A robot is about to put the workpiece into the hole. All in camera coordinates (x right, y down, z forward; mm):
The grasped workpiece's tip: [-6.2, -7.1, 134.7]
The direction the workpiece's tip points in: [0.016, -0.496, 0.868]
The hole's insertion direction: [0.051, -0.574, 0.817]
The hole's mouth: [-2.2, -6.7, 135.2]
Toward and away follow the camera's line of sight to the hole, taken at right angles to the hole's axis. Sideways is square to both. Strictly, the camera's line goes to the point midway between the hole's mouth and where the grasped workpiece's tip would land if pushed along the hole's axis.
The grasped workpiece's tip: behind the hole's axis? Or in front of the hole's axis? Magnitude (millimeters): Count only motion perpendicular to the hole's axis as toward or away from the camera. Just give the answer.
0.0 mm
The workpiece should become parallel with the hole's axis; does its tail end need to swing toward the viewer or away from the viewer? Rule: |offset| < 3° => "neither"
Away
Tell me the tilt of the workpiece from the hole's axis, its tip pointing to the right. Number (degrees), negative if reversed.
-1
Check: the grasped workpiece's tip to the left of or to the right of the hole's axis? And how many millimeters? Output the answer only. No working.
Left, 4.1 mm
